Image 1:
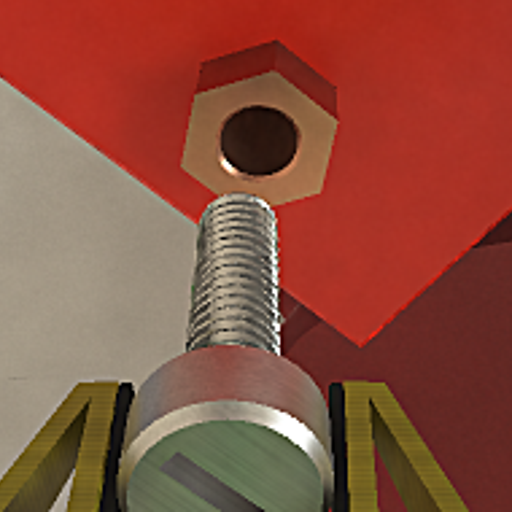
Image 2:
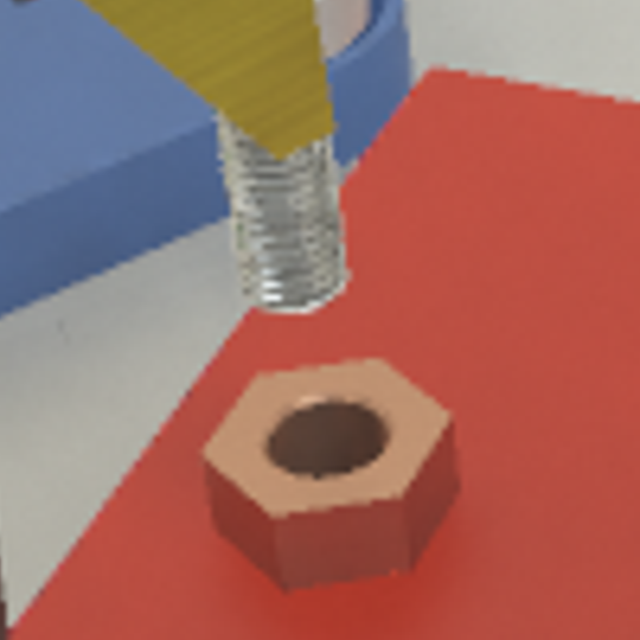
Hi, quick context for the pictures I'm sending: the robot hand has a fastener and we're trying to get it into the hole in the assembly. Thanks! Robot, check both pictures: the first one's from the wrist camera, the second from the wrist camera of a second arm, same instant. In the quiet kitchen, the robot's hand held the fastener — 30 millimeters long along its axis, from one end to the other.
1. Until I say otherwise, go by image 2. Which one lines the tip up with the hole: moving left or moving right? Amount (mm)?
right, 0.7 mm

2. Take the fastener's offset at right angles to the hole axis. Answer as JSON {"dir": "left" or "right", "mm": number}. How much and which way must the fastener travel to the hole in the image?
{"dir": "right", "mm": 0.7}

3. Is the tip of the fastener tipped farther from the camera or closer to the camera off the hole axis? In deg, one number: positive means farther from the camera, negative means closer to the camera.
+2

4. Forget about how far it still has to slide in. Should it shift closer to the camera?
Yes

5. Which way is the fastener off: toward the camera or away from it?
Away from the camera, 1.3 mm.

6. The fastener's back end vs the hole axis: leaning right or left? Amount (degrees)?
right, 1°

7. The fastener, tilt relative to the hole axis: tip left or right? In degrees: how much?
left, 1°
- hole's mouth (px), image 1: [258, 144]
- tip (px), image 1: [238, 224]
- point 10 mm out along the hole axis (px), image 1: [254, 197]
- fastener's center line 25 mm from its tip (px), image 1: [228, 439]
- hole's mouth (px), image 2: [327, 434]
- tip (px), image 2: [294, 282]
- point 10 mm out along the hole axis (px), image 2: [312, 331]
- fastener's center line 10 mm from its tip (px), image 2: [280, 175]
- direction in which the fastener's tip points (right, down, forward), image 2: [0.01, 0.78, 0.62]
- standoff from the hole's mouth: 13.7 mm
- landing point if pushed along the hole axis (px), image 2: [315, 425]
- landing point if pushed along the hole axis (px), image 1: [246, 148]

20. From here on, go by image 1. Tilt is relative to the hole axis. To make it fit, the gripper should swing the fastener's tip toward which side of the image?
Right
